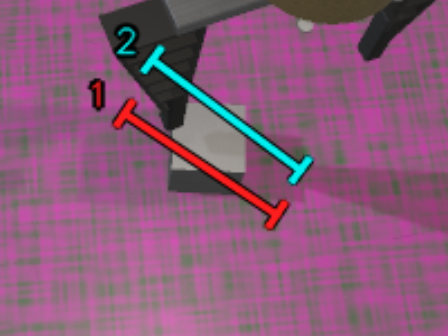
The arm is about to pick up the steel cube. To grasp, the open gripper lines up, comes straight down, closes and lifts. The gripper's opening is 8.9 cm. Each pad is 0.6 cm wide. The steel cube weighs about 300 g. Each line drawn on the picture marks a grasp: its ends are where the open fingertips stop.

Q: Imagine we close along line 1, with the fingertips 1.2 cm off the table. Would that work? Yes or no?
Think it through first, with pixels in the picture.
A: Open fingertips: [124, 113] and [276, 214]
Way in: clear.
The fingers overlap it by 2.2 cm from their tips.
Width at the pads: 4.1 cm
Once gripped, the pads press on it about 15° from head-on.
Weight: about 300 g
Center of mass: [205, 149], 0.7 cm horizontally from the middle of where it's gripped
The pads can hold that.
Answer: Yes
